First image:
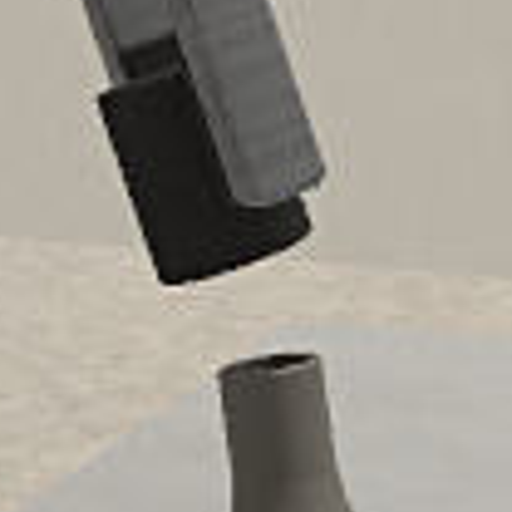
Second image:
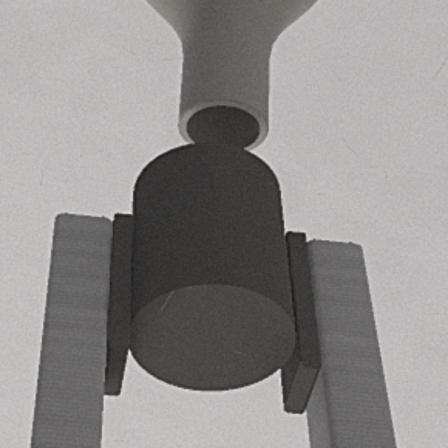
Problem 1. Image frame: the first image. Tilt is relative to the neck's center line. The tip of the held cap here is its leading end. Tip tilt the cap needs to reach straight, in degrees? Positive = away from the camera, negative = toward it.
-1.7°

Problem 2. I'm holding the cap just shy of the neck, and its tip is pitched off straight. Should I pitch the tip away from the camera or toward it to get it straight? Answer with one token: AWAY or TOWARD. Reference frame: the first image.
TOWARD

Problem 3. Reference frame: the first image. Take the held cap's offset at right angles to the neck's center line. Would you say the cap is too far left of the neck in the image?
Yes

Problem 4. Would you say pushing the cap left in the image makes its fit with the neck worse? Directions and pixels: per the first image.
Yes

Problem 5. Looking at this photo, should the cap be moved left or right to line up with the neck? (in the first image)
It should be moved right.

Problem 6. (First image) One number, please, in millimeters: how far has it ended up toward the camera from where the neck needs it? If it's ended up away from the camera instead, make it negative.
+3.0 mm

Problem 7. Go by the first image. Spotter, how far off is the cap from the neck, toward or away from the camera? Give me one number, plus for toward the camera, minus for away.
+3.0 mm

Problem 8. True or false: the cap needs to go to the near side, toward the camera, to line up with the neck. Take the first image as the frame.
False

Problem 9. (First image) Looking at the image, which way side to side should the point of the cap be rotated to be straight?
Left
